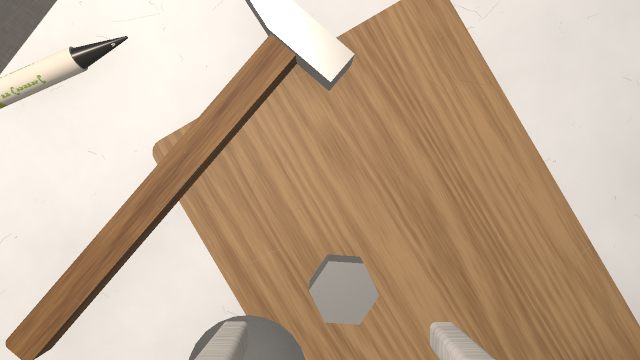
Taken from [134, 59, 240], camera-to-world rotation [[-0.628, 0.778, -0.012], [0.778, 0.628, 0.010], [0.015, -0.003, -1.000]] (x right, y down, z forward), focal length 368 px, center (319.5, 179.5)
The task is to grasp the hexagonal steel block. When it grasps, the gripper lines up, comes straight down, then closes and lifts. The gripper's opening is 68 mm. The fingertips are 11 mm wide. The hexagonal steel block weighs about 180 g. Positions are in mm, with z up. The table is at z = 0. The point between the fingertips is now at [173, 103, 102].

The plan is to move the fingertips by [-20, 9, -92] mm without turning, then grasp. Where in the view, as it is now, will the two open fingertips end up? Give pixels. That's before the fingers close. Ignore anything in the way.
[306, 257] and [415, 258]

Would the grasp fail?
Yes
